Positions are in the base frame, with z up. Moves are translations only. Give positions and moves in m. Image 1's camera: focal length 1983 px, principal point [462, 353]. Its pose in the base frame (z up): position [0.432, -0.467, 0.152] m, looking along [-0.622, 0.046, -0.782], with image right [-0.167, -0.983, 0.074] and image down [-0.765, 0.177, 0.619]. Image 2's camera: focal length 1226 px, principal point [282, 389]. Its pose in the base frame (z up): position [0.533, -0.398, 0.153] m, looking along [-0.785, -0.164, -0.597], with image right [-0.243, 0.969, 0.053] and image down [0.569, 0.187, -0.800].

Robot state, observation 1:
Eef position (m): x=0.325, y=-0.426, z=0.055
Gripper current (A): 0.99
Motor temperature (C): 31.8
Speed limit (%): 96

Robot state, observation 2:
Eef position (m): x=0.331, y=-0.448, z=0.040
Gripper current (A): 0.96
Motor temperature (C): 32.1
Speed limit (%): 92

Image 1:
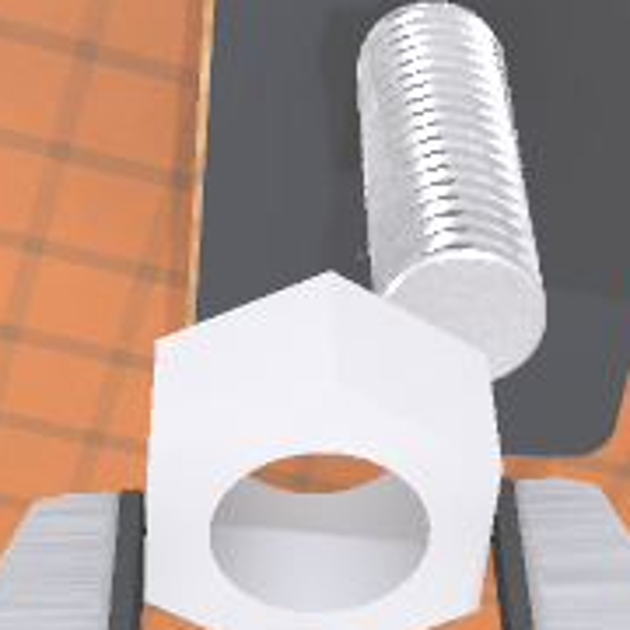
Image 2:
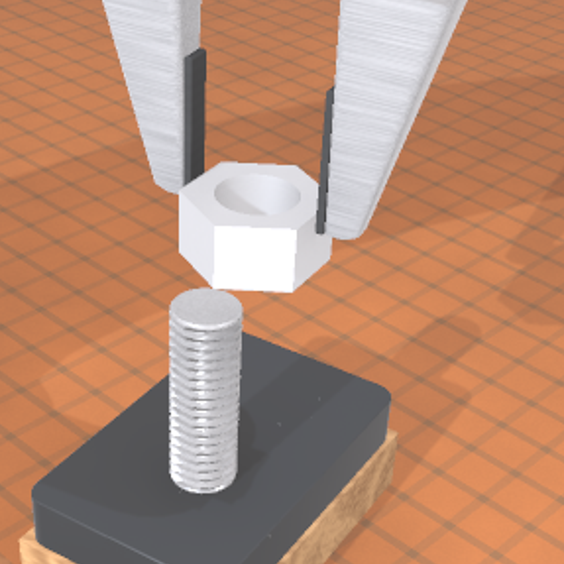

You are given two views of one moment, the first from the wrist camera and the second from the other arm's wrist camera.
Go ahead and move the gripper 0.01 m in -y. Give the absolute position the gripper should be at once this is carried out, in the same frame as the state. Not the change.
x=0.331, y=-0.458, z=0.040

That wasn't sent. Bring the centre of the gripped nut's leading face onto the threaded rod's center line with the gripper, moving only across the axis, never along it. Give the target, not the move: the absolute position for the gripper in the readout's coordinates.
x=0.323, y=-0.460, z=0.040

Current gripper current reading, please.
0.96 A

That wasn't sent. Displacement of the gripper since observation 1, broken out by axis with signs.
x=0.006, y=-0.022, z=-0.015
